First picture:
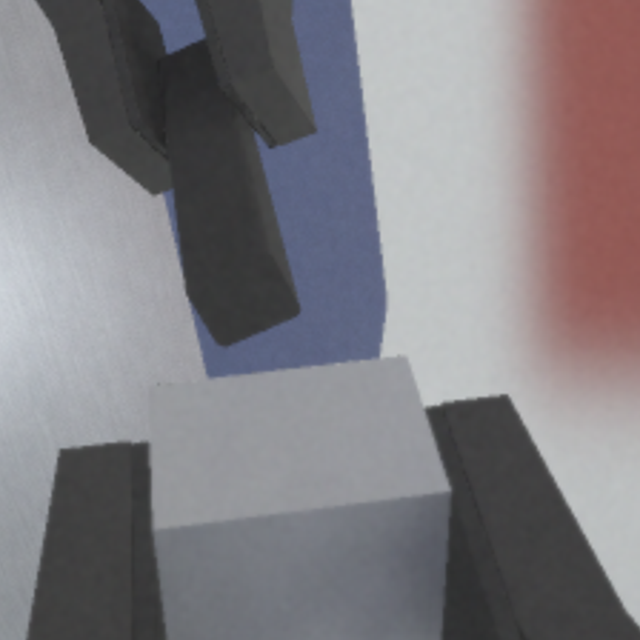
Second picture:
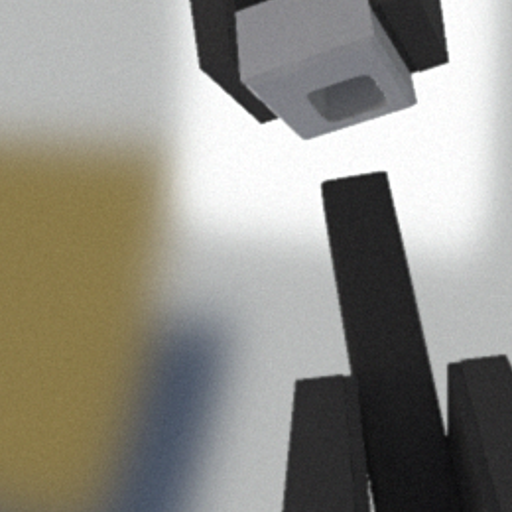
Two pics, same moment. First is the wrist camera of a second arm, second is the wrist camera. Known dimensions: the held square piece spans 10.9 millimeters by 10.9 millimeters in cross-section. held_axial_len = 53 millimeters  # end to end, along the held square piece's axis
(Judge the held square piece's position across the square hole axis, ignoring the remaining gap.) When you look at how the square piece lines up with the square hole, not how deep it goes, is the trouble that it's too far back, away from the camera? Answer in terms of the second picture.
No
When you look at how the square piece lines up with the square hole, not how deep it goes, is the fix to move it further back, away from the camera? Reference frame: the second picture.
Yes
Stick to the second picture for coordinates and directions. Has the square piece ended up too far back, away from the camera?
No
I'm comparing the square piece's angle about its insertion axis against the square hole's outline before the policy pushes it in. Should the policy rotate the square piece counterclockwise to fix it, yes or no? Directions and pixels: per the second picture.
Yes.
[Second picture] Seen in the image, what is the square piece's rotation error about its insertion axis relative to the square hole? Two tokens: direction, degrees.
clockwise 21
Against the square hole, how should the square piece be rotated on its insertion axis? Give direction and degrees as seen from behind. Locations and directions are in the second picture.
Anticlockwise 21°
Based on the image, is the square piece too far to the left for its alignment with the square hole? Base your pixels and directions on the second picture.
Yes
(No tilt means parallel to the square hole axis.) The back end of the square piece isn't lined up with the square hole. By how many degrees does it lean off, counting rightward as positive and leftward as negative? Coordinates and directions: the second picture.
+2°
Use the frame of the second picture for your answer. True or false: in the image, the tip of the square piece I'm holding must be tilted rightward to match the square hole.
True
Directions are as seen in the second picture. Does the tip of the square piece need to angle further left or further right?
Further right
